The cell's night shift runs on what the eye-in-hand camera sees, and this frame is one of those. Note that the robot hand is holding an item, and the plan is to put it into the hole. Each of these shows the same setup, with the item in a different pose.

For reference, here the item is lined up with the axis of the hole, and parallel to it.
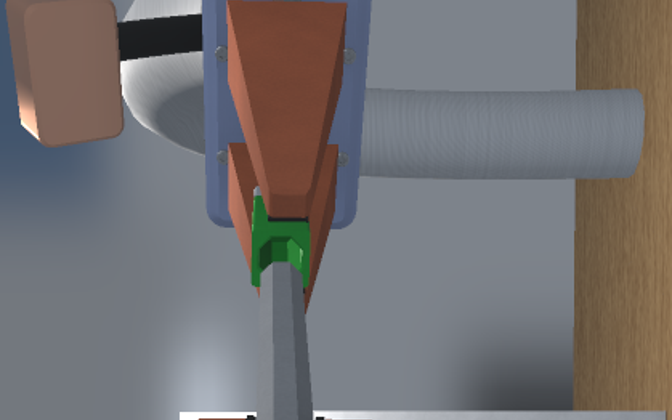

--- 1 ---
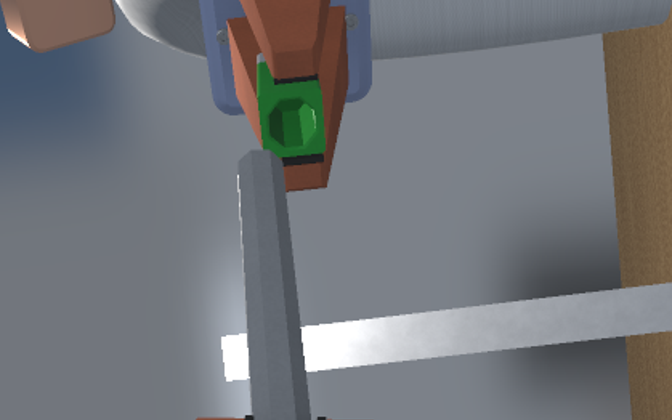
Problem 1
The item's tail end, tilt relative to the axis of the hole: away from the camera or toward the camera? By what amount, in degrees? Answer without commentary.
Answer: away, 15°

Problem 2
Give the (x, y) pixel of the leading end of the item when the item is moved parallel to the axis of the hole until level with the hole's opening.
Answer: (259, 145)
